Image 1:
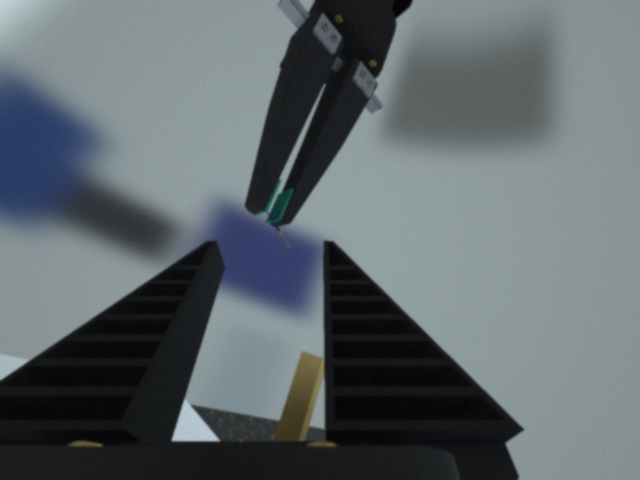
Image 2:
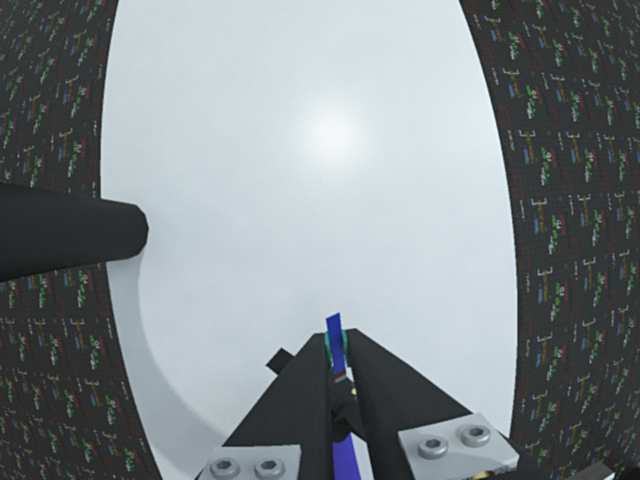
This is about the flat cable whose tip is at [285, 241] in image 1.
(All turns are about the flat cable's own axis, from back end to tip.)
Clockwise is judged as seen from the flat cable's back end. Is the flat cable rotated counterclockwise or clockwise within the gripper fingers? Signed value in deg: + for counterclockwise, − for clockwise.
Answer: 23
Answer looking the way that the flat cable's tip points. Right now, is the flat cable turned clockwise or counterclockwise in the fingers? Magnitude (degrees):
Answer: 23° counterclockwise
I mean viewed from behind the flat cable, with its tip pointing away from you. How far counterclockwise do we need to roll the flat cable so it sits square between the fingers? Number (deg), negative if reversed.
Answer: -23
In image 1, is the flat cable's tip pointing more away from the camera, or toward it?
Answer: toward
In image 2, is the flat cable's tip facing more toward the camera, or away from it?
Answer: away
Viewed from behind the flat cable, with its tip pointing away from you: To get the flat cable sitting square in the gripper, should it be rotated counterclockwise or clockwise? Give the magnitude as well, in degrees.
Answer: 23° clockwise
